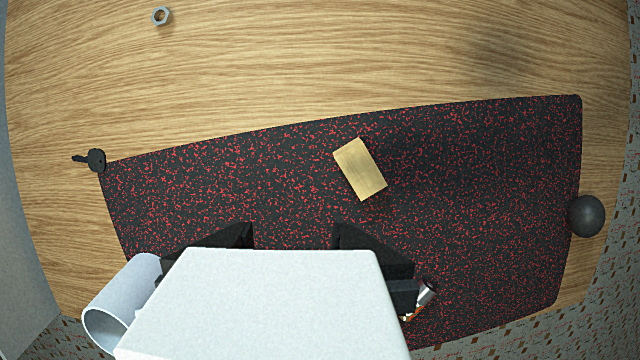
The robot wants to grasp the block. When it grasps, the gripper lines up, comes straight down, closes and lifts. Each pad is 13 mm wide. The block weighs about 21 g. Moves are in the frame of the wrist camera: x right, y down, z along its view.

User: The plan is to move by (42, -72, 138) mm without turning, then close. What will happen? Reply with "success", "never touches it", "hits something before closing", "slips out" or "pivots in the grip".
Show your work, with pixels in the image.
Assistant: Open fingertips: (332, 128) and (371, 128)
Their height above the table: 13 mm
Way in: clear.
Between the pads: nothing. They close 3 mm to the side of it.
Answer: never touches it

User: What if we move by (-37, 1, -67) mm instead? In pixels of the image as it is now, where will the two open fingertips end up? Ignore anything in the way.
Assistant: (90, 267) and (196, 280)

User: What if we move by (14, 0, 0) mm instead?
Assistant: (282, 235) and (362, 234)

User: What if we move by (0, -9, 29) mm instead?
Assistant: (264, 209) and (330, 209)

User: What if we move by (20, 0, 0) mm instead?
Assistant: (297, 235) and (376, 234)

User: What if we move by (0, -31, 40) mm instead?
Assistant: (267, 169) and (329, 169)

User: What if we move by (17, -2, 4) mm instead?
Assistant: (290, 229) and (367, 228)

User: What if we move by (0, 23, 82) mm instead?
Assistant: (278, 245) and (327, 245)
